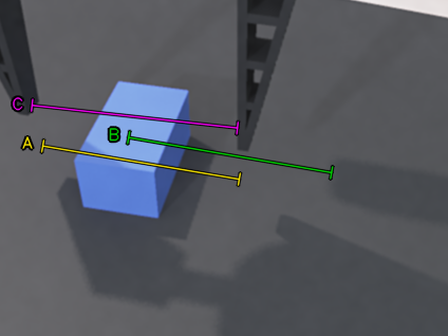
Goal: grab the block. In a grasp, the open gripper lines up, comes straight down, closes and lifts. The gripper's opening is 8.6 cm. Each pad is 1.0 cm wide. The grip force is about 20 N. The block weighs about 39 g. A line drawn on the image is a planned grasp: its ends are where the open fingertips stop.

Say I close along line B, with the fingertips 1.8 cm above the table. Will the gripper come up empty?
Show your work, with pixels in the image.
Open fingertips: (128, 137) and (331, 172)
Way in: a finger hits the block at (121, 114).
Answer: Yes
